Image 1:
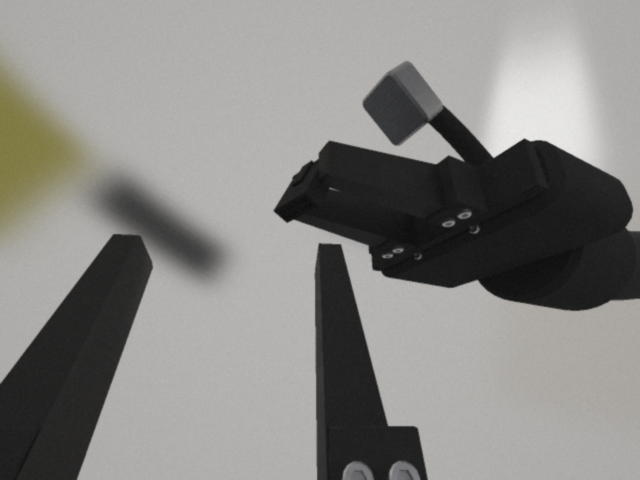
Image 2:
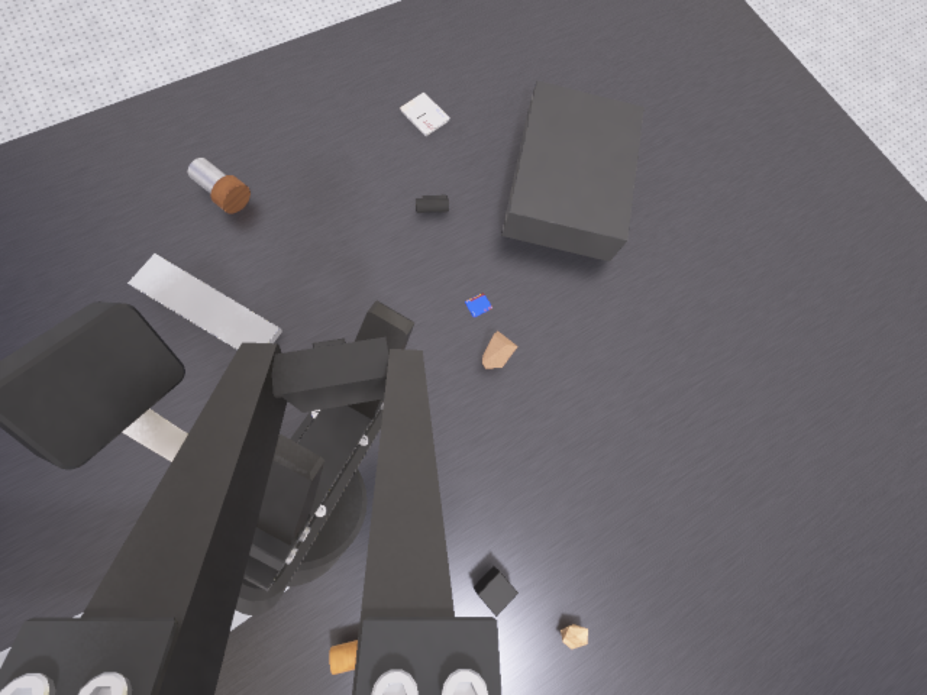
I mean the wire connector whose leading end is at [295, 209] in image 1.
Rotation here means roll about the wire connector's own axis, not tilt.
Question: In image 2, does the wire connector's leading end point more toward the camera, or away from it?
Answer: away
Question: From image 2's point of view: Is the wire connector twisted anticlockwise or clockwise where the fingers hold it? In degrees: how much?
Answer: anticlockwise, 12 degrees
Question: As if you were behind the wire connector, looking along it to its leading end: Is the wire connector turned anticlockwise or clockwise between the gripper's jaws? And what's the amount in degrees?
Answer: anticlockwise, 12 degrees
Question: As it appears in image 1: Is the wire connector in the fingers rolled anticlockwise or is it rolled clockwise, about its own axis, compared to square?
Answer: clockwise
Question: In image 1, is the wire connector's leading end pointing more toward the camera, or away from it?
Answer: toward
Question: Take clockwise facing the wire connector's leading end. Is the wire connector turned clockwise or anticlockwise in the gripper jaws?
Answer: clockwise
